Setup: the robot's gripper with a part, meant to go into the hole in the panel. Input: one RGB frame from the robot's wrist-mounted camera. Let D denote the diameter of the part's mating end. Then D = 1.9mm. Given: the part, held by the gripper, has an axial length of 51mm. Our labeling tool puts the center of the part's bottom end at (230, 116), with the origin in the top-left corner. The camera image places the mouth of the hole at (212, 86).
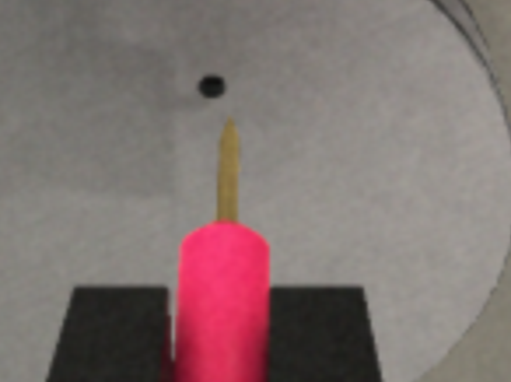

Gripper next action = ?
Swing the part's back end 15° towards the camera, pivoting on its tip. Shift the part 1.9 mm left and 1.7 mm towards the camera. Then slide it straight in.
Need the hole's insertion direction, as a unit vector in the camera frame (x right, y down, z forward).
[0.00, -0.44, 0.90]
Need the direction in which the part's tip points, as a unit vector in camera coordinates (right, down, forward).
[0.01, -0.66, 0.75]
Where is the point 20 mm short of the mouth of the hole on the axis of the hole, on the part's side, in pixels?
(203, 222)
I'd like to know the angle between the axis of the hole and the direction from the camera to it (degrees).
33
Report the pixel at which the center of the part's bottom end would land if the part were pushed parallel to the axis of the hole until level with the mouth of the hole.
(231, 102)
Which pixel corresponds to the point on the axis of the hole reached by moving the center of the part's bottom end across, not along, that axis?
(211, 100)
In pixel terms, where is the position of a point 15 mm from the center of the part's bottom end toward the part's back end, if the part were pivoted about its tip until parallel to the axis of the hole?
(226, 219)
